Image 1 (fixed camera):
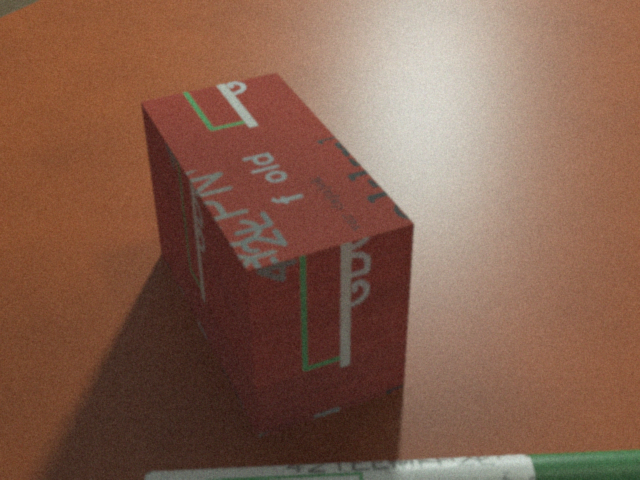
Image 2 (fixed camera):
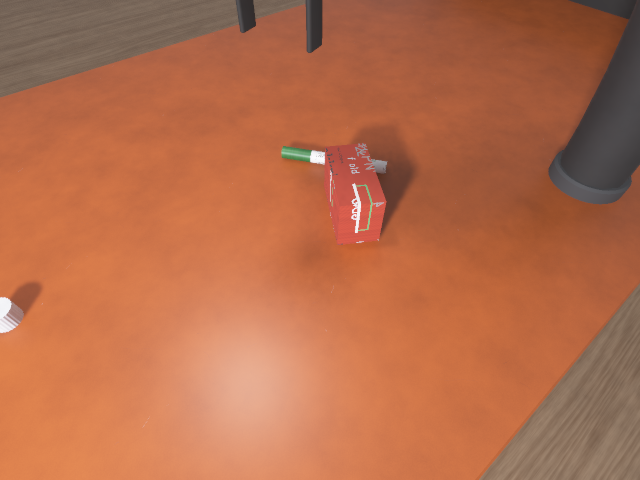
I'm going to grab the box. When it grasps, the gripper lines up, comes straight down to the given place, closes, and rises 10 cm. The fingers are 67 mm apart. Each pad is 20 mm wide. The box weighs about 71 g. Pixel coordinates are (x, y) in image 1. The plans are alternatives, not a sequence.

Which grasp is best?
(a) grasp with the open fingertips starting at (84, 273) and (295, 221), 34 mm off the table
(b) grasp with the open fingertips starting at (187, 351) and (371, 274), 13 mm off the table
(b)
